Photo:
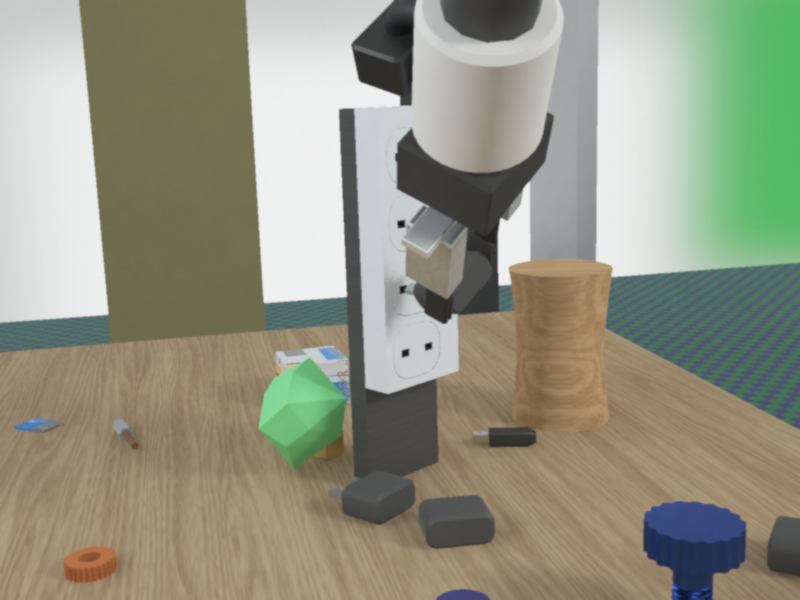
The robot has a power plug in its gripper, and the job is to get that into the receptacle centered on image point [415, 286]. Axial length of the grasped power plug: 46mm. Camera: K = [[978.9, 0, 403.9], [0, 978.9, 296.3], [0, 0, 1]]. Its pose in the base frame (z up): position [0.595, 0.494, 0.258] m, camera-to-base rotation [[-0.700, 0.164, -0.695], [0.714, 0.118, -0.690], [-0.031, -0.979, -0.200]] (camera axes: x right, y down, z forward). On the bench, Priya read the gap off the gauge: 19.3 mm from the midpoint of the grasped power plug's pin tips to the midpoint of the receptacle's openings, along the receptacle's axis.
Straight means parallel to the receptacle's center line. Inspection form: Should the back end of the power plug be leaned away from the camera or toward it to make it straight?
The back end should be leaned 7° away from the camera.

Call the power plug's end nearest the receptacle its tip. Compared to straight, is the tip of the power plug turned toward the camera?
No

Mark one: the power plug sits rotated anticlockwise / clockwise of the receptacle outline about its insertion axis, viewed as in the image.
anticlockwise

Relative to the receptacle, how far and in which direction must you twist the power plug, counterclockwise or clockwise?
Twist it 34° clockwise.

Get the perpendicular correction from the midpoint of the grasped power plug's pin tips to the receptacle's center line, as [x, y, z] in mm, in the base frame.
[-16.3, 0.0, -11.2]

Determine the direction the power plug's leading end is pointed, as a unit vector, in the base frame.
[-0.11, -0.99, -0.04]

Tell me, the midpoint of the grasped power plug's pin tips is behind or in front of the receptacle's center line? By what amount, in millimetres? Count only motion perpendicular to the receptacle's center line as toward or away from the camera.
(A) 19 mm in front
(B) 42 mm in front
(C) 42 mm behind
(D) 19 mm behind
A

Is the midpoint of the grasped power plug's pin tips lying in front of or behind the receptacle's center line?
in front

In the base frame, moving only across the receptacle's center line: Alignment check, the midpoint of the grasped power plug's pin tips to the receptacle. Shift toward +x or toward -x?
-x

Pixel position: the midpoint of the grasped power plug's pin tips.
(419, 276)

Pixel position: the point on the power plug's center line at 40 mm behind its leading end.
(462, 282)

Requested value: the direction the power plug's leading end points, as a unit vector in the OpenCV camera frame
[-0.63, -0.10, 0.77]

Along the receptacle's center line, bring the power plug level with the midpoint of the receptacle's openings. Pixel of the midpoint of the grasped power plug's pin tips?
(397, 273)
